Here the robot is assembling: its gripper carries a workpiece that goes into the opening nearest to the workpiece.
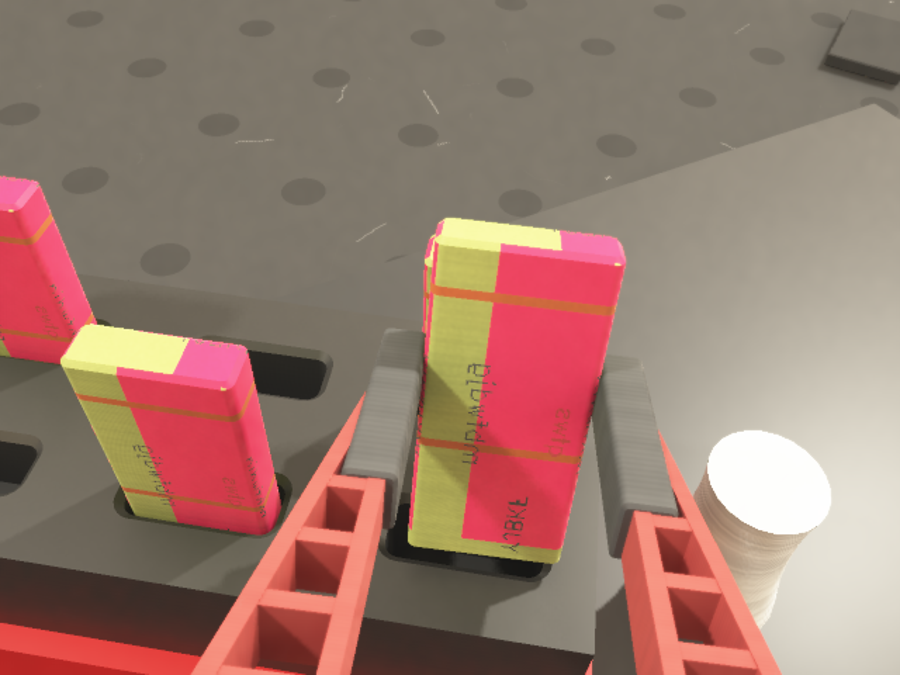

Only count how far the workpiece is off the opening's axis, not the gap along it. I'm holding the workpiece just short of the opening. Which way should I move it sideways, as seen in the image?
Left.
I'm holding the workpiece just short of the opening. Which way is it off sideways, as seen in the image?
Right.
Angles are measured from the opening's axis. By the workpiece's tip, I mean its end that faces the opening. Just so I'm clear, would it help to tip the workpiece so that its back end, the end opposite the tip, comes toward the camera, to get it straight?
Yes
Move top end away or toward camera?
toward
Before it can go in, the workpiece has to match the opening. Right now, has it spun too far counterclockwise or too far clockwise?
counterclockwise
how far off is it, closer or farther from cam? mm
closer, 2.1 mm
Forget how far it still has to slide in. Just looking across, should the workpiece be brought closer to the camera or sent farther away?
farther away
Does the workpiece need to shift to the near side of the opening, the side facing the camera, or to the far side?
far
